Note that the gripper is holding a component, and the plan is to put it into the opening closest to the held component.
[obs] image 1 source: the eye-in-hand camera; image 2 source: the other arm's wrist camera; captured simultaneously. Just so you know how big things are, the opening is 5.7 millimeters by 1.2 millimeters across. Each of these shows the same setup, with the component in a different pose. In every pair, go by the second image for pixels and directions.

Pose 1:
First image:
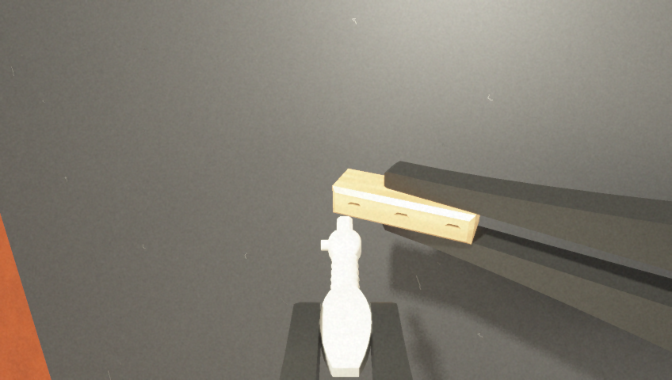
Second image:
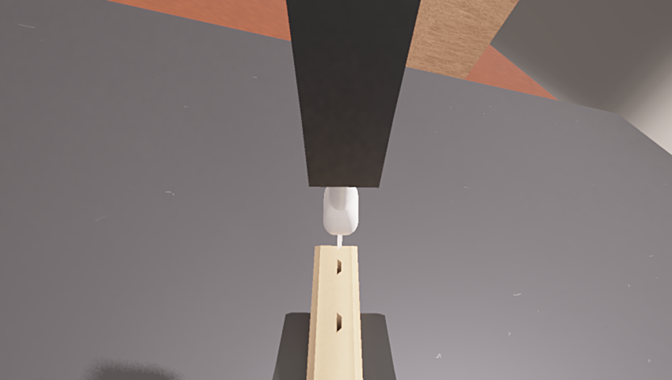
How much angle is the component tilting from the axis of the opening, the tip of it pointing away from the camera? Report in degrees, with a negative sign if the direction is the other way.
24
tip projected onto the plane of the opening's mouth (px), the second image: x=339, y=266

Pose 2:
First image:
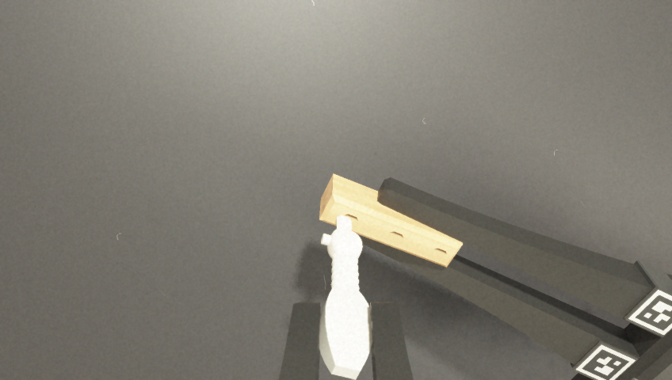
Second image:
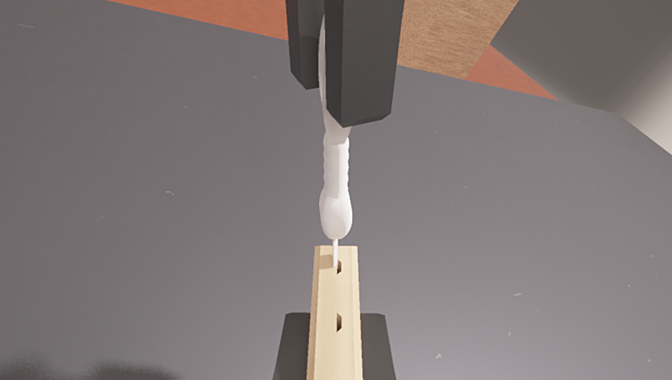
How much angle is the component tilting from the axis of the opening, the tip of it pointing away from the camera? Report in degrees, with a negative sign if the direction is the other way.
0
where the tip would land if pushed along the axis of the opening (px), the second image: x=334, y=260

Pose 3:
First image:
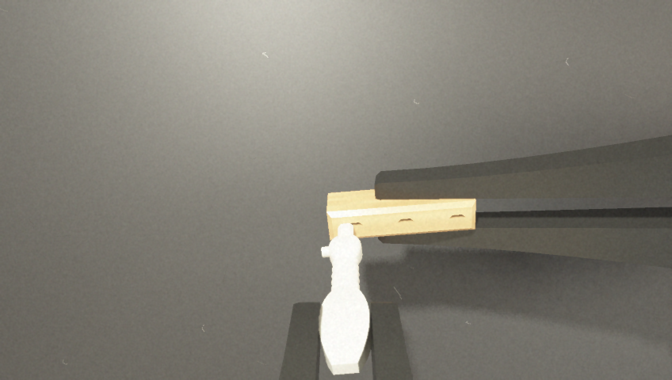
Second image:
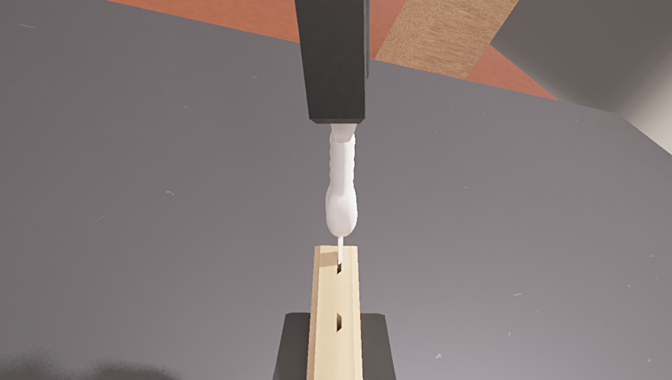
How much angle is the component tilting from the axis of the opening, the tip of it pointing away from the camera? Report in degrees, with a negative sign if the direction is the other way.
0
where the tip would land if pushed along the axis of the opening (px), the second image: x=340, y=257

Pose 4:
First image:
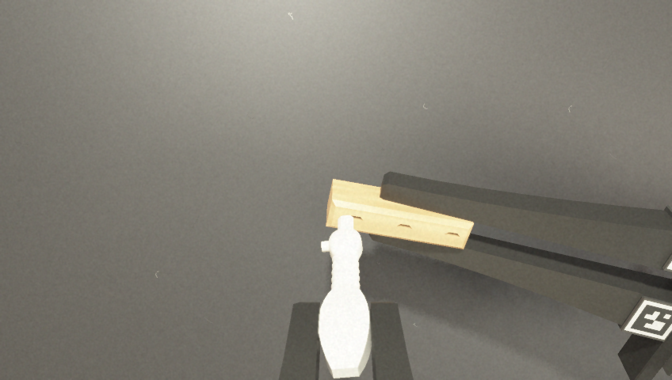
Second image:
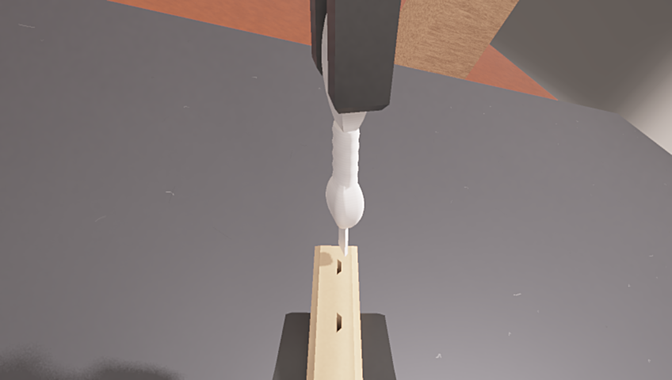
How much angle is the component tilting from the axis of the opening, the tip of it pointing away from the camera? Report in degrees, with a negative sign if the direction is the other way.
0
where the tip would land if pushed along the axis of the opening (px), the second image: x=343, y=256
